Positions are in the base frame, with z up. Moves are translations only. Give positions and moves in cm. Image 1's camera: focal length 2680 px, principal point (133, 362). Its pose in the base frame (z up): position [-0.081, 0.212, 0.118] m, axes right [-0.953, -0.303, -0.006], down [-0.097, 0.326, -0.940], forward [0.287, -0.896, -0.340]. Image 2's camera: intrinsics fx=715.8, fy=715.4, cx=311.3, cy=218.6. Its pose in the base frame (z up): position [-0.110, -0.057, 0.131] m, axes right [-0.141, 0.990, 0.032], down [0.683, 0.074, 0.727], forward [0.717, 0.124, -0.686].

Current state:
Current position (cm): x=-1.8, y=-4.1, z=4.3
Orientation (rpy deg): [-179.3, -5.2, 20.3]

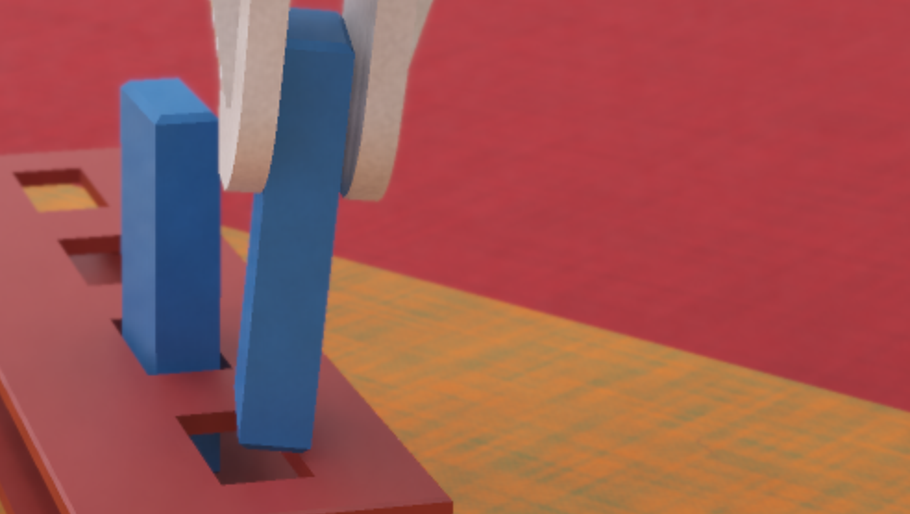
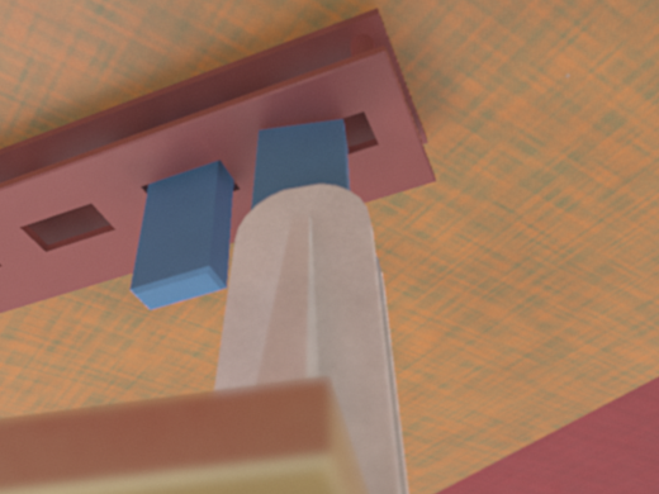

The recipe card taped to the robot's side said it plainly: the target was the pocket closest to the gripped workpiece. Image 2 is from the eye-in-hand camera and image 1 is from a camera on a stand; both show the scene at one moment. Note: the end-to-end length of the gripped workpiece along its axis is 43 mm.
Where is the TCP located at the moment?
x=-1.8, y=-4.1, z=4.3
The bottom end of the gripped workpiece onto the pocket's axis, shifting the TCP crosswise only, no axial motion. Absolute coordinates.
x=-1.6, y=-3.6, z=4.3
